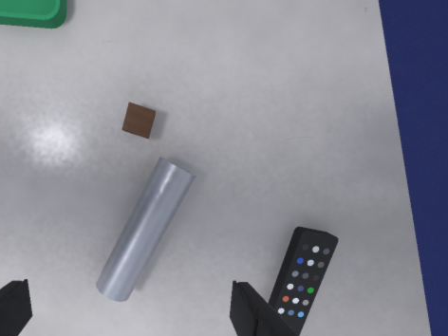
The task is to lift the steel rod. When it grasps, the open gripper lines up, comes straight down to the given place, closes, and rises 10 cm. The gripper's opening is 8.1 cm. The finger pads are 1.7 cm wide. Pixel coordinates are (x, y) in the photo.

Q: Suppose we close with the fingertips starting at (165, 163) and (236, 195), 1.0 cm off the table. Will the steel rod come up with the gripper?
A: No
